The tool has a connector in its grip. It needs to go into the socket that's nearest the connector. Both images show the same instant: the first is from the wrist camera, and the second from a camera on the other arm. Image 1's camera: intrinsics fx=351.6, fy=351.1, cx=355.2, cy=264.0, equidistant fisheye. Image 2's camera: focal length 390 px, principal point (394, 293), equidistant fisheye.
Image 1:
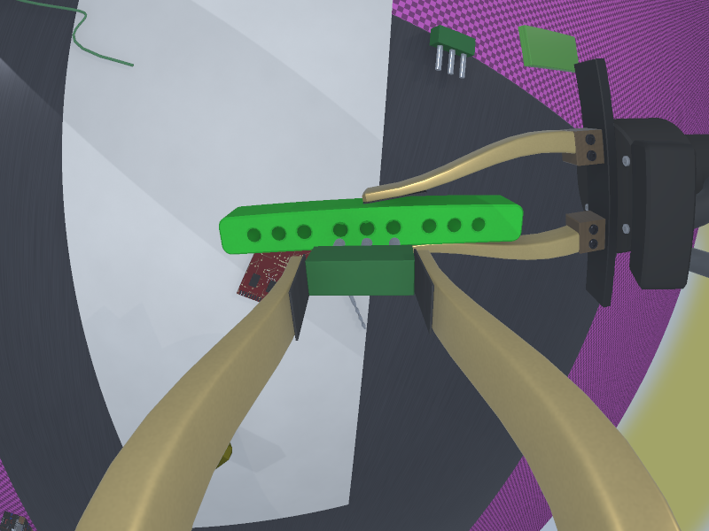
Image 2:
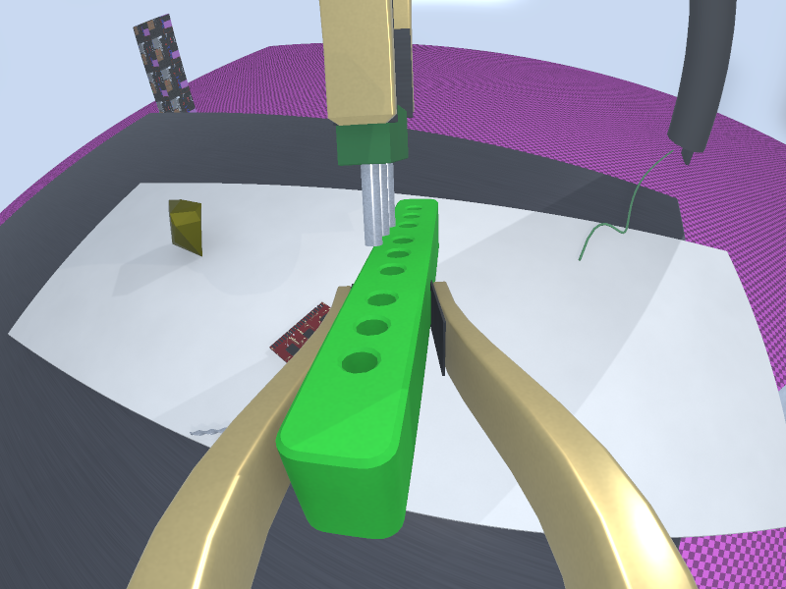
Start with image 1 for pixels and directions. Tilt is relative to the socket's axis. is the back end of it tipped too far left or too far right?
left

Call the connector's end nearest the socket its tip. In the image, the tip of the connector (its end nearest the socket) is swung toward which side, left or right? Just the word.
right

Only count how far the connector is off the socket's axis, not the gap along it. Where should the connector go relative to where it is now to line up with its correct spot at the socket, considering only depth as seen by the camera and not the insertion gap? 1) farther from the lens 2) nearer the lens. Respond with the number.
2

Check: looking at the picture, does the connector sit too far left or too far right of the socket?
Too far left
